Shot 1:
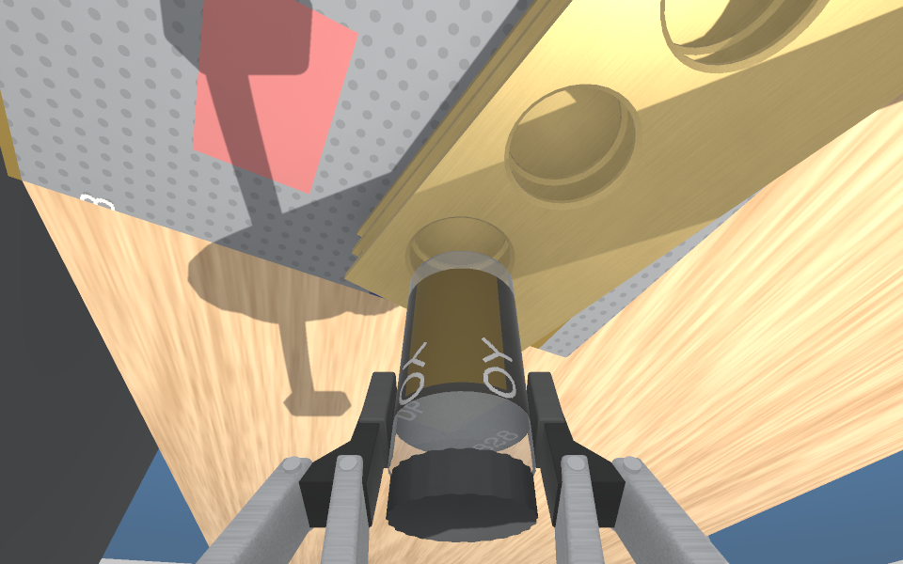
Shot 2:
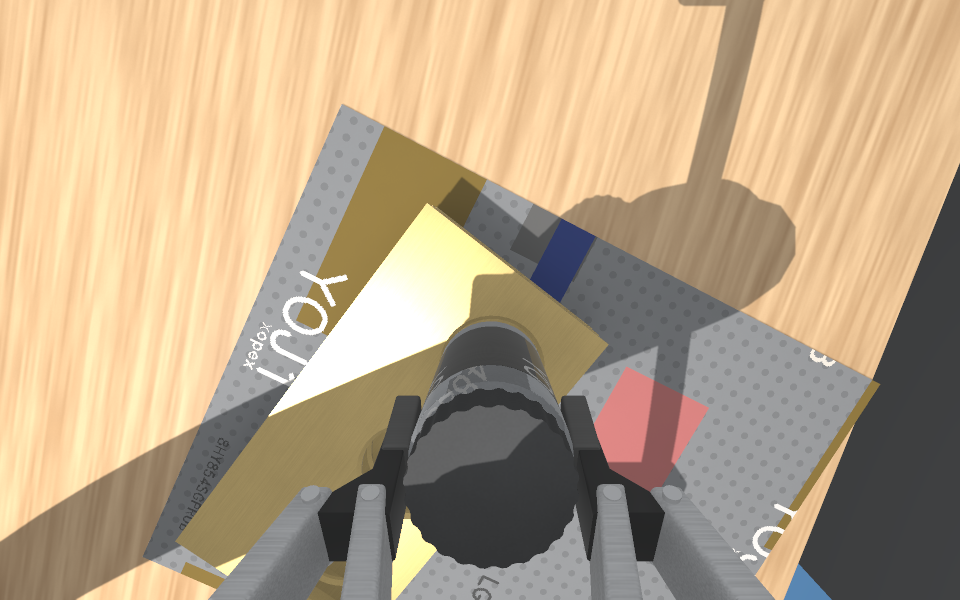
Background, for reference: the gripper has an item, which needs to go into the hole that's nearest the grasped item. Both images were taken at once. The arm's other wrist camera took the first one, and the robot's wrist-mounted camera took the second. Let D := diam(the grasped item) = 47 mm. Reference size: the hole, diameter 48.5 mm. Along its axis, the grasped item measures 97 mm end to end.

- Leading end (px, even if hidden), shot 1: [461, 286]
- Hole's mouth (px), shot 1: [460, 261]
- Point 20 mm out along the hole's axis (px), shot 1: [460, 291]
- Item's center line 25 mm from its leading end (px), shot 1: [461, 329]
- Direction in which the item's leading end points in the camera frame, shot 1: [0.00, -0.69, 0.72]
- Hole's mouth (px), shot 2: [491, 367]
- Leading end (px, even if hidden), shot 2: [490, 369]
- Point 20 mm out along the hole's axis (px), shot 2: [492, 380]
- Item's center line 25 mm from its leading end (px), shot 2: [490, 388]
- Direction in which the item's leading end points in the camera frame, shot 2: [0.00, -0.14, 0.99]
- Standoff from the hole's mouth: 13.9 mm
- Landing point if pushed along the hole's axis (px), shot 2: [490, 361]
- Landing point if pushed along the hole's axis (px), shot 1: [461, 266]
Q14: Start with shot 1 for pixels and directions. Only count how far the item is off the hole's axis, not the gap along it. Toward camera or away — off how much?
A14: 3.2 mm away from the camera.
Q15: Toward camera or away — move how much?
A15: 3.2 mm toward the camera.
